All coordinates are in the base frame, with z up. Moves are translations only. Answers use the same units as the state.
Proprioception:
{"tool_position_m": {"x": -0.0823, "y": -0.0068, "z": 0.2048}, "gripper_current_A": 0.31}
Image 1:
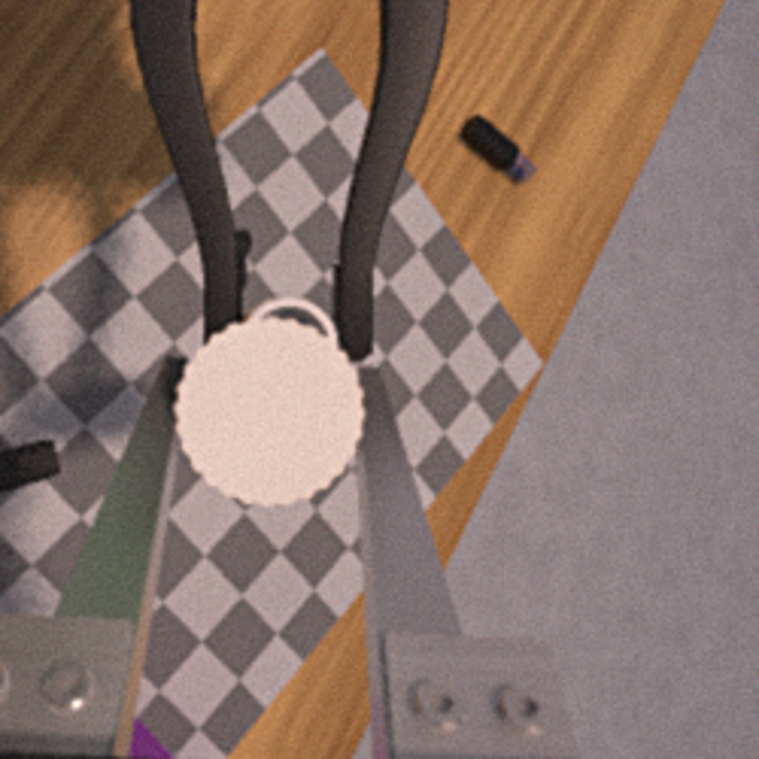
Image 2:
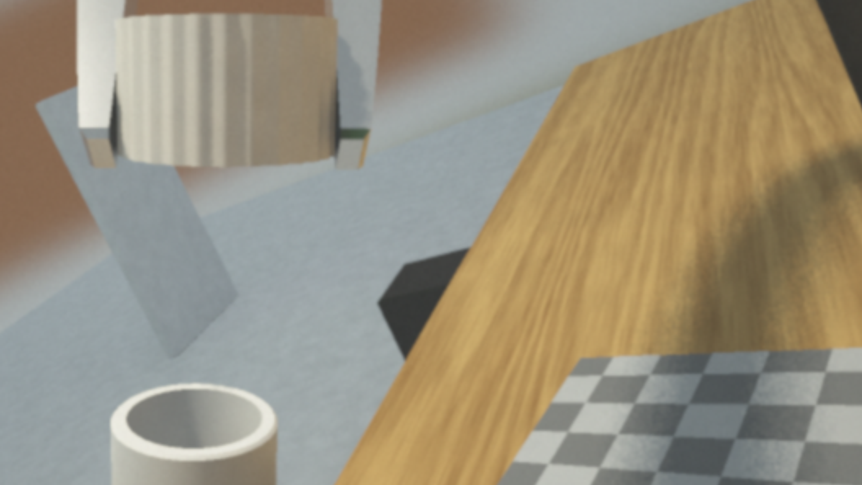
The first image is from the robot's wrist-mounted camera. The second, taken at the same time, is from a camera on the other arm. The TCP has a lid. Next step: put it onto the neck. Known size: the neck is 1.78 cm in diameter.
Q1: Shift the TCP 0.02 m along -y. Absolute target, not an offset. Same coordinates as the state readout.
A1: {"x": -0.0823, "y": -0.0268, "z": 0.2048}
